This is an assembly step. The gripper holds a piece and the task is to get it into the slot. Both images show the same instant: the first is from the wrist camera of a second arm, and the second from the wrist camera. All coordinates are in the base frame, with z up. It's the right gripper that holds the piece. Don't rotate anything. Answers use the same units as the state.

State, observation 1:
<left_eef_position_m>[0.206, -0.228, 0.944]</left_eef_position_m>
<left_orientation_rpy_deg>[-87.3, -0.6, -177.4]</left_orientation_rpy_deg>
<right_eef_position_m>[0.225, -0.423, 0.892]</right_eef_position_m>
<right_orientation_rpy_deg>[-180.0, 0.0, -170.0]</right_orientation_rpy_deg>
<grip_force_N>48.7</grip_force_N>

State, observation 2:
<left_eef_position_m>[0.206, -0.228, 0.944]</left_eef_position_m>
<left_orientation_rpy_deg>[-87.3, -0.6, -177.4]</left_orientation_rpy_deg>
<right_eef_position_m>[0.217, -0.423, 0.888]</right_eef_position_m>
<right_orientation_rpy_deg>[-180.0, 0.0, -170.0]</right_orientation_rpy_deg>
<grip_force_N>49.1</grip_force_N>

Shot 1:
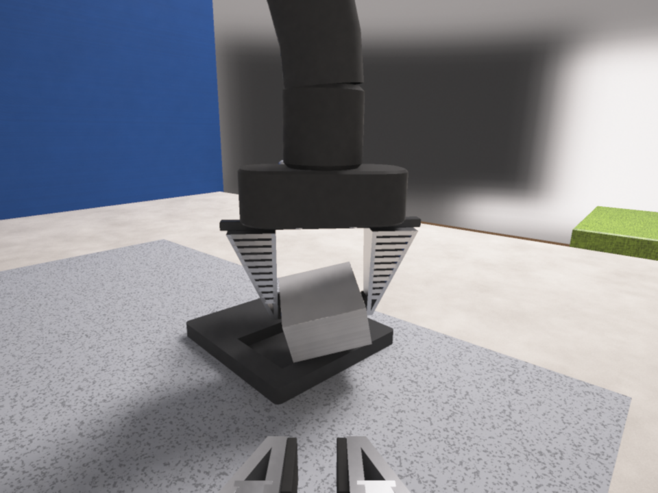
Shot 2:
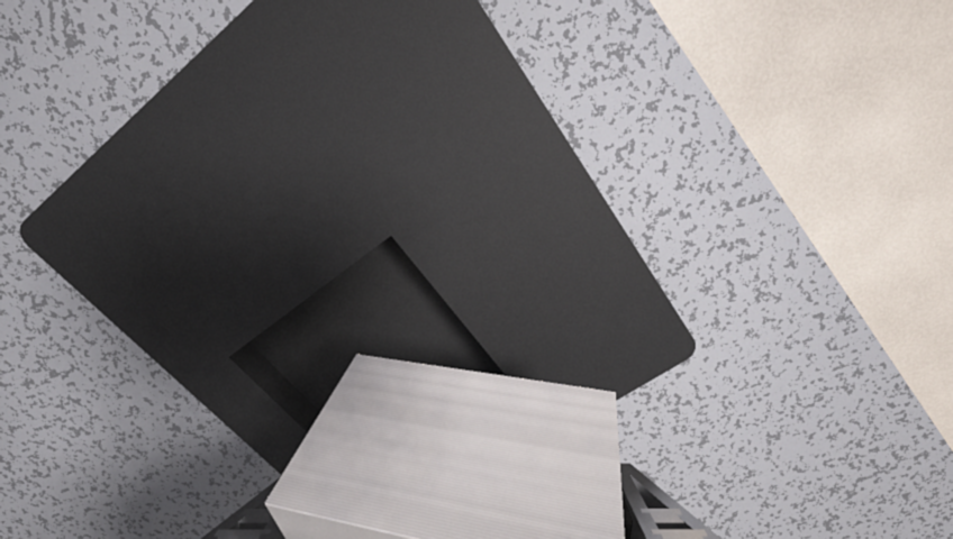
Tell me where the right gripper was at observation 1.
[0.225, -0.423, 0.892]
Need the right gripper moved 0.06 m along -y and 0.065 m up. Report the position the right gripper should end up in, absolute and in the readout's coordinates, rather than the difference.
[0.217, -0.483, 0.953]
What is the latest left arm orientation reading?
[-87.3, -0.6, -177.4]
